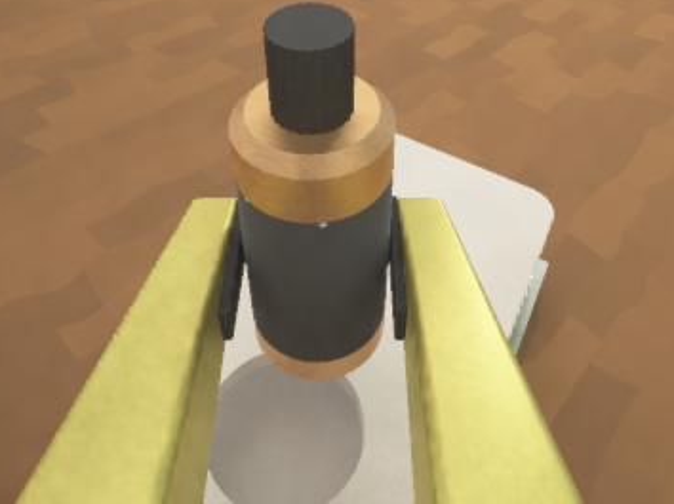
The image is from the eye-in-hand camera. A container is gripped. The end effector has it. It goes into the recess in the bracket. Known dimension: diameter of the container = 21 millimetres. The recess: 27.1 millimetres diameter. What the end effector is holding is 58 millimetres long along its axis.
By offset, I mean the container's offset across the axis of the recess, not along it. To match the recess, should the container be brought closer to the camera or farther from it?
Closer
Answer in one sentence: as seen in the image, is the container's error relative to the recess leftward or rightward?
Its error is rightward.
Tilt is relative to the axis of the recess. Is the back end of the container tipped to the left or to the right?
left
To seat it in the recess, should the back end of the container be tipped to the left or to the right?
right
